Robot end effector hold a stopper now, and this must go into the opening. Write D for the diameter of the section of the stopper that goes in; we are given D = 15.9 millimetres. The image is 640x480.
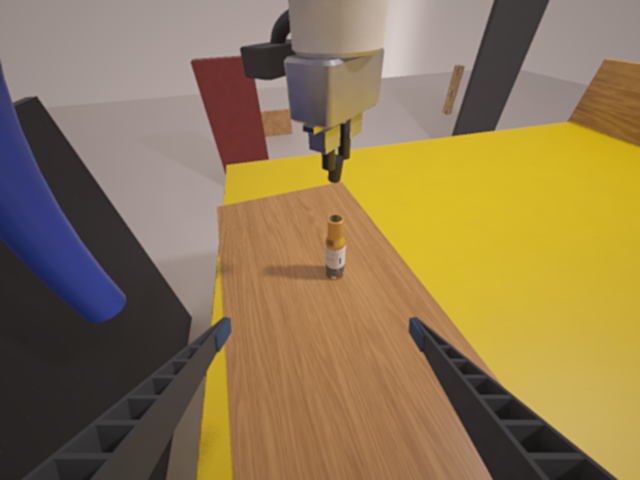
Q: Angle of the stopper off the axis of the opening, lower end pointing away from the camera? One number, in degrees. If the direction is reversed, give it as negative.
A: 6

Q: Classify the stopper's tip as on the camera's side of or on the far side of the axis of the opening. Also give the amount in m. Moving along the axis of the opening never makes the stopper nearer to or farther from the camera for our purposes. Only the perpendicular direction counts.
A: 0.003 m to the camera's side

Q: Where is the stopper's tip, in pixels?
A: (334, 179)

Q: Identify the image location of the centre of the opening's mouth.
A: (335, 218)

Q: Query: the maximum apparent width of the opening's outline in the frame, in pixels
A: 13

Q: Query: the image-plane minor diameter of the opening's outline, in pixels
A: 8

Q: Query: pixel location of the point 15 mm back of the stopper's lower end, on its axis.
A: (335, 167)

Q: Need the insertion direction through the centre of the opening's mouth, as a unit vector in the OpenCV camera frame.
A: [0.03, 0.73, 0.68]

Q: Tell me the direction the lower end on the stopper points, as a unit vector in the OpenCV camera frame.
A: [-0.03, 0.66, 0.75]

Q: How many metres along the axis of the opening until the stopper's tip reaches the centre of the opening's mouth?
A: 0.058 m

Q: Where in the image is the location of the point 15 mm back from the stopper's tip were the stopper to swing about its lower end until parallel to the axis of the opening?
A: (334, 166)

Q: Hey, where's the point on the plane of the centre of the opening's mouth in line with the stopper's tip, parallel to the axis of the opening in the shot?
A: (333, 219)
